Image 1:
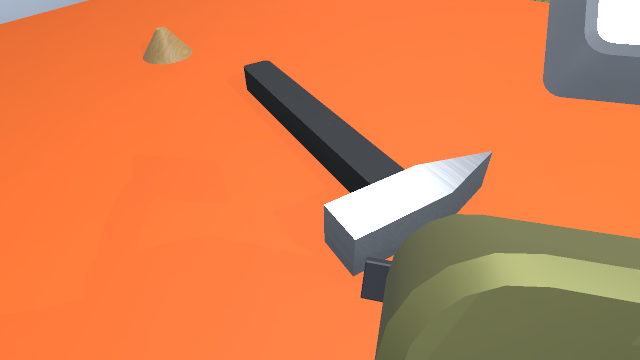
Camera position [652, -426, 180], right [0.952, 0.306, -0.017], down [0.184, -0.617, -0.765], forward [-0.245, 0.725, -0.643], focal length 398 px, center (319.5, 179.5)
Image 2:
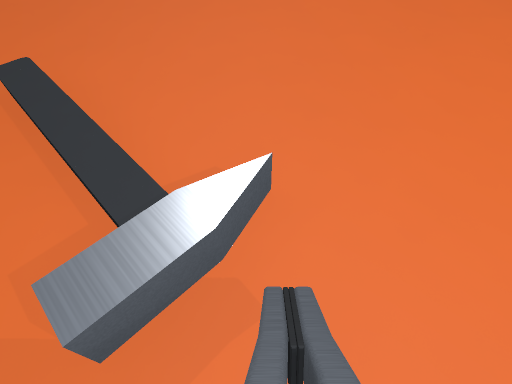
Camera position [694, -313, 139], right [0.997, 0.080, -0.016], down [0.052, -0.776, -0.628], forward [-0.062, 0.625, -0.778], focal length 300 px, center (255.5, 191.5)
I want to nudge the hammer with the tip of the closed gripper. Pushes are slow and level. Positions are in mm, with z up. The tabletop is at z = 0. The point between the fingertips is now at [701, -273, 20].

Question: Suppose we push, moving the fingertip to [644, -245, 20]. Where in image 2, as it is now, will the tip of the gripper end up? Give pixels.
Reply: [164, 232]

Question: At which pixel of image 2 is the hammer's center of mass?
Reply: [153, 233]

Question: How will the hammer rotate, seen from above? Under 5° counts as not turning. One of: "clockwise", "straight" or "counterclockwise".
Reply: straight

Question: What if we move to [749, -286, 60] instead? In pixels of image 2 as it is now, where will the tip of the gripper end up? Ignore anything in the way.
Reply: [488, 315]

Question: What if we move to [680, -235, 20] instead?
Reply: [244, 219]
